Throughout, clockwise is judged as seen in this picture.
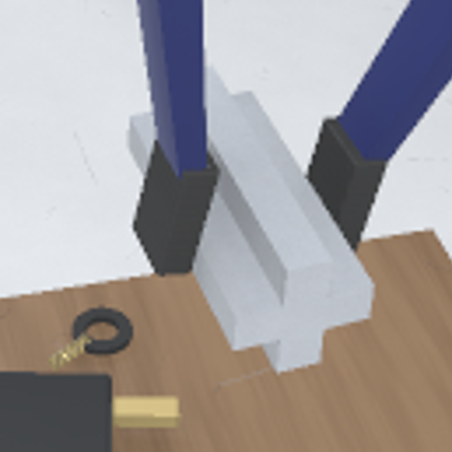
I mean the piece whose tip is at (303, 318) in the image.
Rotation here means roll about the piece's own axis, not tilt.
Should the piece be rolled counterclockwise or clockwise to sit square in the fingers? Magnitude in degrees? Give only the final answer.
clockwise, 11.4 degrees
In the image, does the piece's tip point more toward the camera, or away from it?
toward
